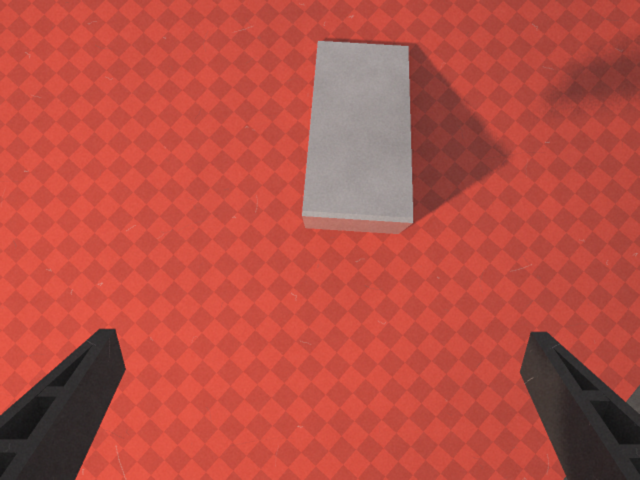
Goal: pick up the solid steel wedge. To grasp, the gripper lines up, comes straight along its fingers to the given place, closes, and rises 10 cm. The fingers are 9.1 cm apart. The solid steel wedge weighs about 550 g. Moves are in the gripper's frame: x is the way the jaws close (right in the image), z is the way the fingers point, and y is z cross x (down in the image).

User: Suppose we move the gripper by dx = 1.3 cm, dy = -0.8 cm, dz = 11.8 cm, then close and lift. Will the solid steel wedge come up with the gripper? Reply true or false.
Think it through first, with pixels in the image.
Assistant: Open fingertips: [247, 149] and [458, 150]
Their height above the table: 1.1 cm
Way in: clear.
The fingers overlap it by 2.9 cm from their tips.
Width at the pads: 4.2 cm
Once gripped, the pads press on it head-on.
Weight: about 550 g
Center of mass: [357, 155]
The pads can hold that.
Answer: true
